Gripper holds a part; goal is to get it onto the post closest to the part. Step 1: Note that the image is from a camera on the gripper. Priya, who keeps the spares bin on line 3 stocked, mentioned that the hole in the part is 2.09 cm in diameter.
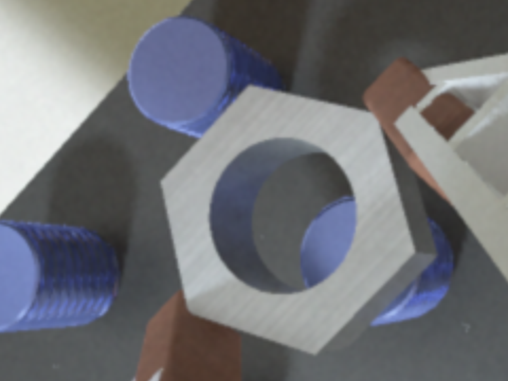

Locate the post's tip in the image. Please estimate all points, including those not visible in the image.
(359, 259)
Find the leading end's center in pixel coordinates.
(317, 221)
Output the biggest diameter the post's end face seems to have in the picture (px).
120
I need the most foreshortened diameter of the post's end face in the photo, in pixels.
115
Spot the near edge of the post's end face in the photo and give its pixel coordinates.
(417, 267)
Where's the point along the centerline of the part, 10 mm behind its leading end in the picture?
(296, 217)
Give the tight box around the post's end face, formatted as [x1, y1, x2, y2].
[303, 200, 417, 320]
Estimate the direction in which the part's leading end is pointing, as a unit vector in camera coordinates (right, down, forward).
[0.36, 0.17, 0.92]
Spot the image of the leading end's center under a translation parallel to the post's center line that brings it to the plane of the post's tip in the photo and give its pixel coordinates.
(329, 224)
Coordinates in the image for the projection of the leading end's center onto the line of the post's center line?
(348, 258)
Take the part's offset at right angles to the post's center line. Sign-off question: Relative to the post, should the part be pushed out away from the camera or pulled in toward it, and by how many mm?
In toward the camera, 5.4 mm
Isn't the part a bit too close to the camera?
No
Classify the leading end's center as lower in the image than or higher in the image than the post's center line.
Higher
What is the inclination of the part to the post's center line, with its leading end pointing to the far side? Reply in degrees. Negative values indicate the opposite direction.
0
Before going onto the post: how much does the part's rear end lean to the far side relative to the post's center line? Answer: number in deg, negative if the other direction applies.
0
